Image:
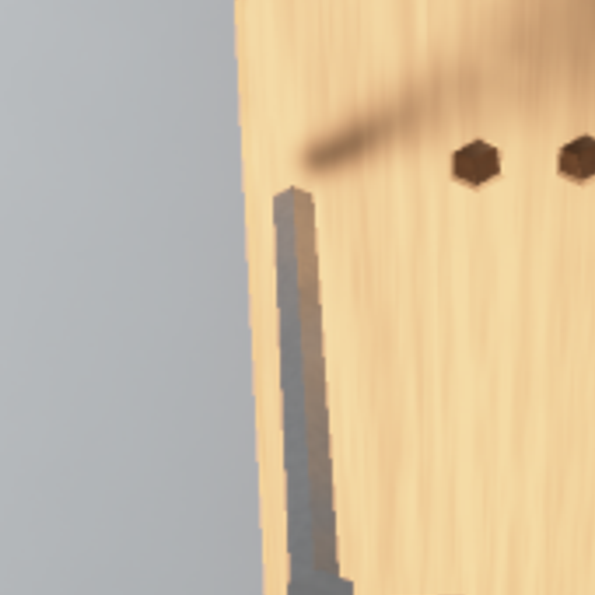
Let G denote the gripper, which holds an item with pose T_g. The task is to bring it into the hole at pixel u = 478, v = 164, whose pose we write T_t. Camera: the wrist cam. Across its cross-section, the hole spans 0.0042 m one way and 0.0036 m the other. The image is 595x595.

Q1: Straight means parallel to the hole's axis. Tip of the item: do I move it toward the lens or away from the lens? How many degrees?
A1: Away from the lens, 2.1°
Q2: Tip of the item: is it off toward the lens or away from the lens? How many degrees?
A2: Toward the lens, 2.1°
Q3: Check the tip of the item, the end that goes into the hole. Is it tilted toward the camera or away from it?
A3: Toward the camera
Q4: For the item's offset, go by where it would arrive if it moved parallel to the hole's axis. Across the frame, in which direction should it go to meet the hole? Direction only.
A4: right
